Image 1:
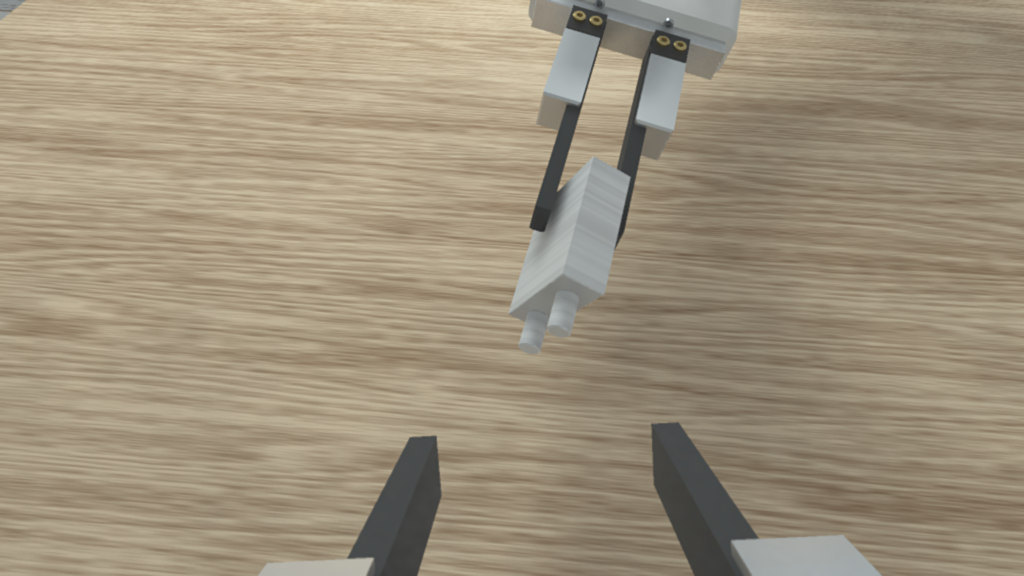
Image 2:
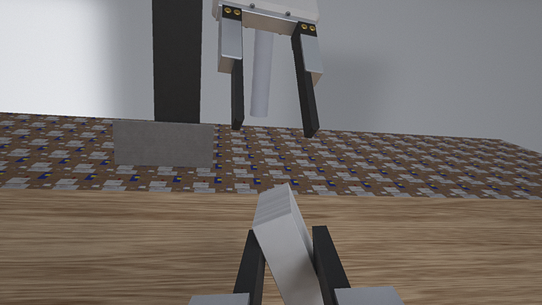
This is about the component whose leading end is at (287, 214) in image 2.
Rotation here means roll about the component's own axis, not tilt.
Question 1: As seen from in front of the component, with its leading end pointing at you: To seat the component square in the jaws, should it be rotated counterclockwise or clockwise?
Counterclockwise
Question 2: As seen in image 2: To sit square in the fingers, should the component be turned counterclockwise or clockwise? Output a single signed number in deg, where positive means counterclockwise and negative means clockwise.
-18.4
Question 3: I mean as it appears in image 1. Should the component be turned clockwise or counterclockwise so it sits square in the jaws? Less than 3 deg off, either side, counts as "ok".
Counterclockwise
